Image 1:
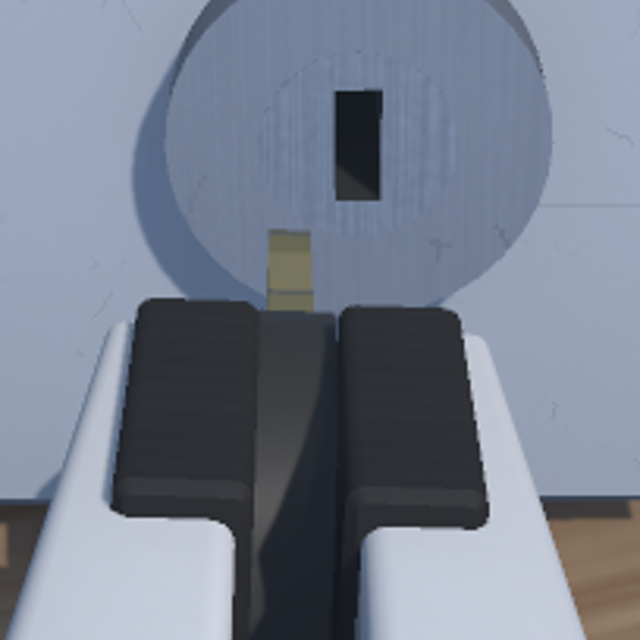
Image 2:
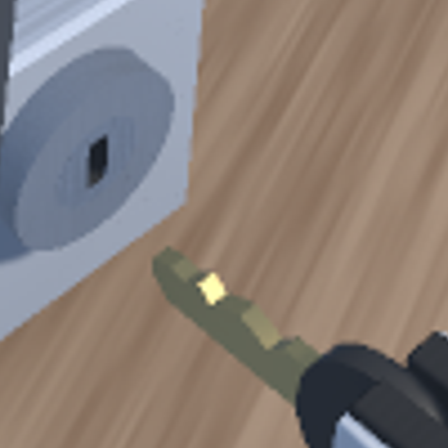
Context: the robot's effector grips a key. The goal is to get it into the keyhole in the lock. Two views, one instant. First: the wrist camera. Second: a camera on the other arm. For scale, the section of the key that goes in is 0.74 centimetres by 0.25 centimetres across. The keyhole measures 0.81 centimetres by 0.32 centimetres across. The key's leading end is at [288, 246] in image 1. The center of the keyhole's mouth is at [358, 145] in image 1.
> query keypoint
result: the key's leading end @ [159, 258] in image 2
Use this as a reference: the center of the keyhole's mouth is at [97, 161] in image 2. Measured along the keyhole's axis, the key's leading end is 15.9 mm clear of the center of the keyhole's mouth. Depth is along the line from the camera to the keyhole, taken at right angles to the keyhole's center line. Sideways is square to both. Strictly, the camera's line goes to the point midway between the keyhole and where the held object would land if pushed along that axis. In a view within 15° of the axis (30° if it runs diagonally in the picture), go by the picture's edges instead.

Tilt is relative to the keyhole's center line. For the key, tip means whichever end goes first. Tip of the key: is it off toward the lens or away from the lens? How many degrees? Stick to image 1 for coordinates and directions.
Away from the lens, 2°
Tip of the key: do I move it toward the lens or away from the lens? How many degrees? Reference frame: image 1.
Toward the lens, 2°
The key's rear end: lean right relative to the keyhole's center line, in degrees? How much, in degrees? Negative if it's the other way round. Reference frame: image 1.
1
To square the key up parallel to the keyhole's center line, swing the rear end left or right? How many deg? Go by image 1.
1° left
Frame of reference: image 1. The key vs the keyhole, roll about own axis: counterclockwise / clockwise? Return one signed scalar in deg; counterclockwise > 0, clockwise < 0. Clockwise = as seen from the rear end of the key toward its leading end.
-3
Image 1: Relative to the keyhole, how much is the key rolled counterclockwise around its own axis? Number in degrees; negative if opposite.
-3
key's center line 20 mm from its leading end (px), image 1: [288, 398]
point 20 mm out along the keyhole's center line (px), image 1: [363, 279]
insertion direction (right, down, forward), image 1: [0.04, -0.49, 0.87]
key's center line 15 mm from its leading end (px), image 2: [251, 335]
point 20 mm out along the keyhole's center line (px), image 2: [211, 260]
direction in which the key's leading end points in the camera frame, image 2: [-0.73, -0.43, 0.53]
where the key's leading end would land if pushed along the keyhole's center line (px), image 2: [69, 179]
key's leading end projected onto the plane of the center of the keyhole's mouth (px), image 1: [291, 143]
